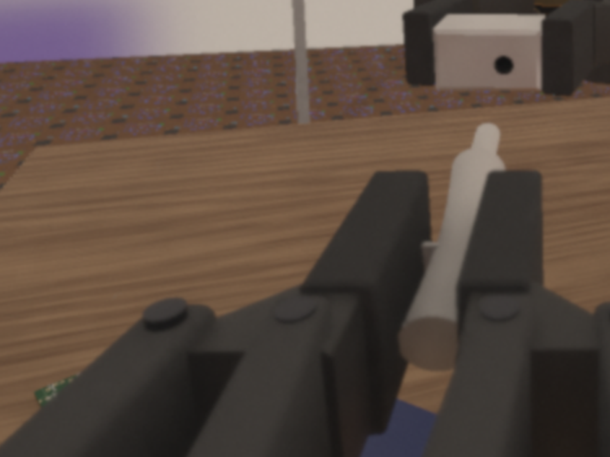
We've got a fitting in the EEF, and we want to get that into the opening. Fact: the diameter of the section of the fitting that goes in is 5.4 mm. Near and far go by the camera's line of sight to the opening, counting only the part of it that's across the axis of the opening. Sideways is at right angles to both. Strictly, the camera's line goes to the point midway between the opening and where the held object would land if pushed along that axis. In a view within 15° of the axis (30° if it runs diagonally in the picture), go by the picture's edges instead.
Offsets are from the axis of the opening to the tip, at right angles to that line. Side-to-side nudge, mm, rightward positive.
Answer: -3.1 mm
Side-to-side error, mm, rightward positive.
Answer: 3.1 mm
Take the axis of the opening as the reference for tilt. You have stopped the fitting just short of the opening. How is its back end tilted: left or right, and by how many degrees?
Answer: Right, 4°
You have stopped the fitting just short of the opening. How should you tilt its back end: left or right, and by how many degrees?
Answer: Left, 4°
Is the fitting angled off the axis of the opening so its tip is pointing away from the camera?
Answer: no
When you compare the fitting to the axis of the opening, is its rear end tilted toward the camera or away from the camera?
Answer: away
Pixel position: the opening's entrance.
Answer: (503, 65)
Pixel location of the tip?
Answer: (488, 131)
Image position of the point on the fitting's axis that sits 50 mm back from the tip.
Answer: (449, 287)
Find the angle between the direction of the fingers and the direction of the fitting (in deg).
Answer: 9°
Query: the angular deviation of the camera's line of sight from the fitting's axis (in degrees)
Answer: 31°
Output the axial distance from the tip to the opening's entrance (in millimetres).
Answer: 53.3 mm
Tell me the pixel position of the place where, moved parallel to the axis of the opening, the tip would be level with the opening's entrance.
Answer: (513, 67)
